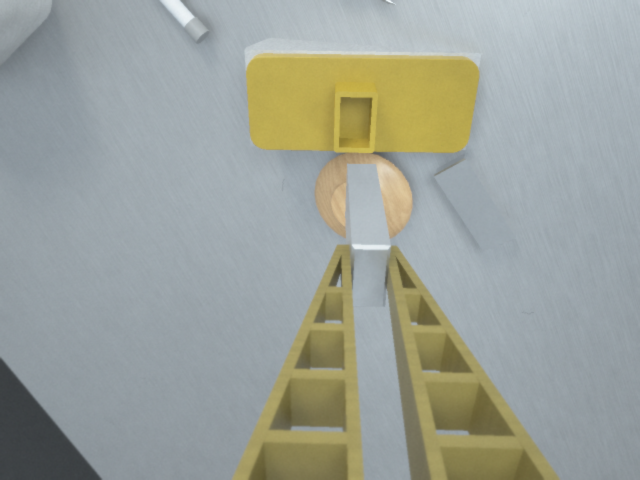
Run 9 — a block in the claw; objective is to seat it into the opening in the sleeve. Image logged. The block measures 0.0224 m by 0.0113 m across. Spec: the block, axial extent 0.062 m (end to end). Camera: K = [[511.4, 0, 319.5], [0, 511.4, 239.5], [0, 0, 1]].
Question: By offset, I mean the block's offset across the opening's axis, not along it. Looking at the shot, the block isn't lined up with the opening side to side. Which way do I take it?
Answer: Right
